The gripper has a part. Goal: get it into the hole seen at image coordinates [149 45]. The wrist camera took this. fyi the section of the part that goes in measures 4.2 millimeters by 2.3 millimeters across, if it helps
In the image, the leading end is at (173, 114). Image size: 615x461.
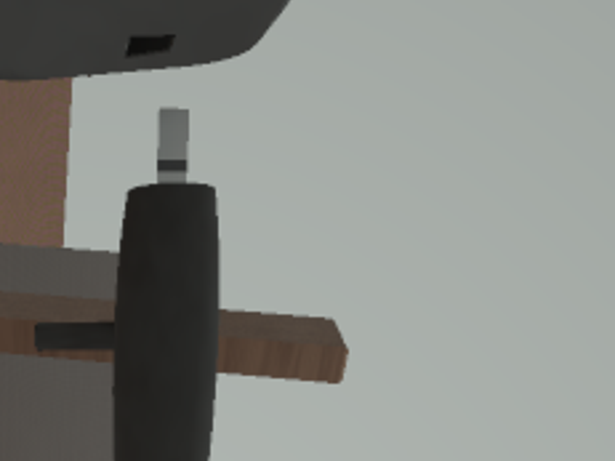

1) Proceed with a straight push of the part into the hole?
No. Tilt the part's back end 3° right, pivoting on its leading end. Turn it 5° clockwise, as seen from its back end. Shift the part 1.6 mm left and 16.6 mm toward the camera. Then guide it straight in.
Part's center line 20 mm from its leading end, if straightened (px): (177, 393)
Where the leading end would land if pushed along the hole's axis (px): (173, 105)
